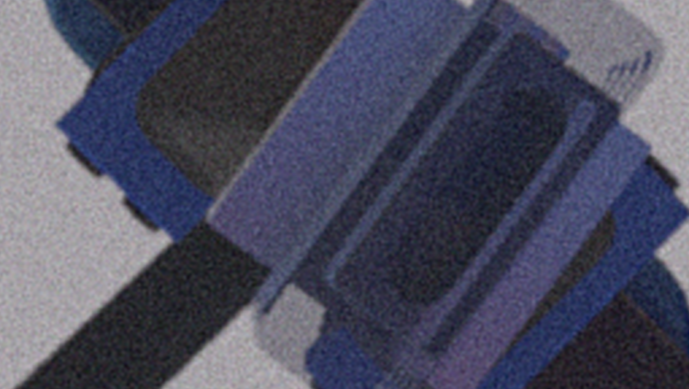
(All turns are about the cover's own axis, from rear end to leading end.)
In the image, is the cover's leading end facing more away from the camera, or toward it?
toward
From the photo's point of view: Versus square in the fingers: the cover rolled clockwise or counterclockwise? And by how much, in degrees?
counterclockwise, 8°
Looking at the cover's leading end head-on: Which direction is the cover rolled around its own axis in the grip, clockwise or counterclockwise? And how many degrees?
counterclockwise, 8°
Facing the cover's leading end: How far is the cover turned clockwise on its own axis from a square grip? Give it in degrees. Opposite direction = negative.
-8
